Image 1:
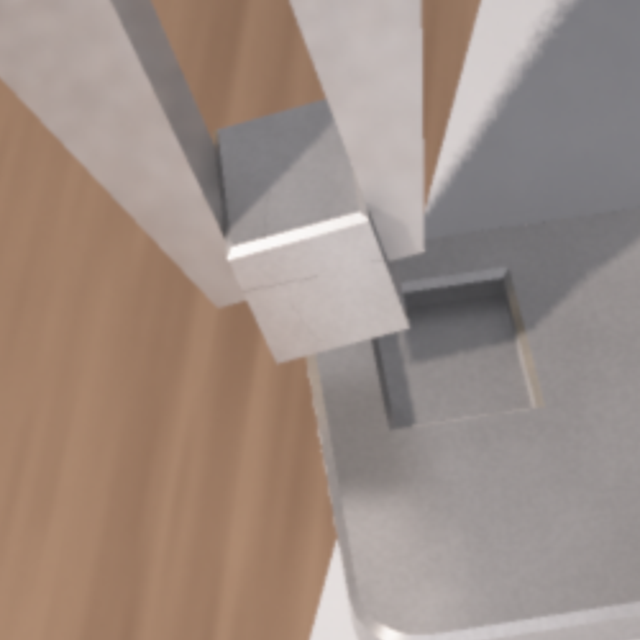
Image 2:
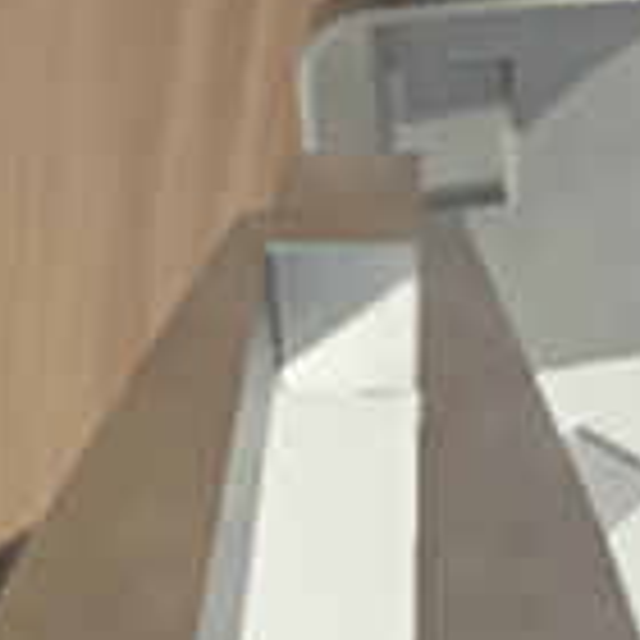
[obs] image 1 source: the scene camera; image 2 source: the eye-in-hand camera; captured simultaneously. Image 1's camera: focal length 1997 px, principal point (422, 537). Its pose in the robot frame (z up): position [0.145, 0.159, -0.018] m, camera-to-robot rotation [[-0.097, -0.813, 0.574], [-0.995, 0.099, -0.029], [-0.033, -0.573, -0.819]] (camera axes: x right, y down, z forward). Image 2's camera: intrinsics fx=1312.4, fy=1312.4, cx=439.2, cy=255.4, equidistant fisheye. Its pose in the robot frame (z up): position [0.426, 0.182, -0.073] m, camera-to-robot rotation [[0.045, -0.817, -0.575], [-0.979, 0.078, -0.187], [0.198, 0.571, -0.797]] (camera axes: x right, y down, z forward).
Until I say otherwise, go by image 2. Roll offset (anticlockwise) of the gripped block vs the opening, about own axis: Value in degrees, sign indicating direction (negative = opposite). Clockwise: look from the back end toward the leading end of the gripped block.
-1

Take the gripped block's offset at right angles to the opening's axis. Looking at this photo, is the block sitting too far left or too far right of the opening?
It's sitting too far left.

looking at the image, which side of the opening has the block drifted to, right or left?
left

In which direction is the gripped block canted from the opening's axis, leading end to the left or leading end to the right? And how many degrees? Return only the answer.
11 deg right

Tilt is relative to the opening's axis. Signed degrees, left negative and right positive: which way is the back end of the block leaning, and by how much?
-11°

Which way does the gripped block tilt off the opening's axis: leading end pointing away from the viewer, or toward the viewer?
Away

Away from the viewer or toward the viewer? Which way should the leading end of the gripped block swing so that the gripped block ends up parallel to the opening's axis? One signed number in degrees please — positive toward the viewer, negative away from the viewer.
3
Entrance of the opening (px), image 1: (450, 346)
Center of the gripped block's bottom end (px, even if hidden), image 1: (334, 286)
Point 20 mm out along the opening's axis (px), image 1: (447, 248)
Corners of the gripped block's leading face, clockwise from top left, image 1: (269, 245), (382, 214), (403, 329), (284, 361)
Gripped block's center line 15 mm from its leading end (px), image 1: (303, 211)
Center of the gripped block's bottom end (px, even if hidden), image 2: (355, 220)
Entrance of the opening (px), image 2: (445, 145)
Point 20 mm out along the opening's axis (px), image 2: (475, 220)
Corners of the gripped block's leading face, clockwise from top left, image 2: (291, 153), (415, 153), (417, 282), (300, 282)
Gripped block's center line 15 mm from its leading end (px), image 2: (349, 286)
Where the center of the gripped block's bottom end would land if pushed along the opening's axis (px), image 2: (339, 159)
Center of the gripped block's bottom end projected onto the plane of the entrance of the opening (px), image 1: (342, 363)

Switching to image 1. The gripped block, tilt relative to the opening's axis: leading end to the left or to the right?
Right

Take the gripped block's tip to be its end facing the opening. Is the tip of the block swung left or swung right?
It's swung right.

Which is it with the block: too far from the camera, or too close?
Too close to the camera, 1.8 mm.

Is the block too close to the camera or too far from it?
Too close
